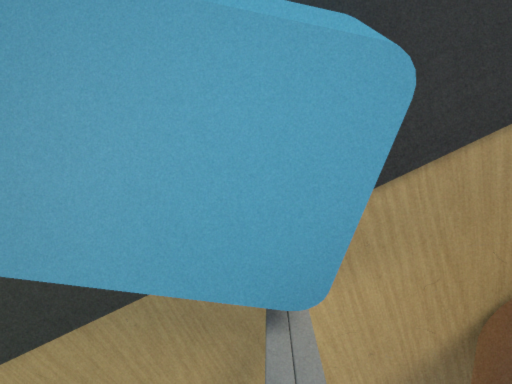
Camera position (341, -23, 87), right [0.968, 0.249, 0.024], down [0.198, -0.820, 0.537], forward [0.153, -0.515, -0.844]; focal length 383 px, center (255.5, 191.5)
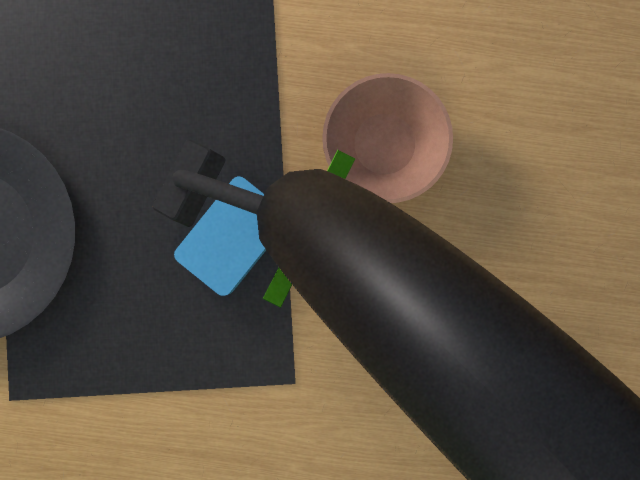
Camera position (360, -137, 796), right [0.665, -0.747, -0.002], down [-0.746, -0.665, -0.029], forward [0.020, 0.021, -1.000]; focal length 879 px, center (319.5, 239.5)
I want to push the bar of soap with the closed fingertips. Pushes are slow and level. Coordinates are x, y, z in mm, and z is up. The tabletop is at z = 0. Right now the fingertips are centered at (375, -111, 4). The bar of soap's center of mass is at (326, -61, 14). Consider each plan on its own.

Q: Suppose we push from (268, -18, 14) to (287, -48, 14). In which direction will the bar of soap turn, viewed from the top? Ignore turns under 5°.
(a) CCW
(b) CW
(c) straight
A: a

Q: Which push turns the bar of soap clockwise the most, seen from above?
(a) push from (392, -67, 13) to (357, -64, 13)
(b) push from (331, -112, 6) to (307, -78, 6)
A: (b)

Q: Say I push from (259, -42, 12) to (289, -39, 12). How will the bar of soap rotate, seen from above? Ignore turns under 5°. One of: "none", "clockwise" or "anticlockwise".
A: clockwise
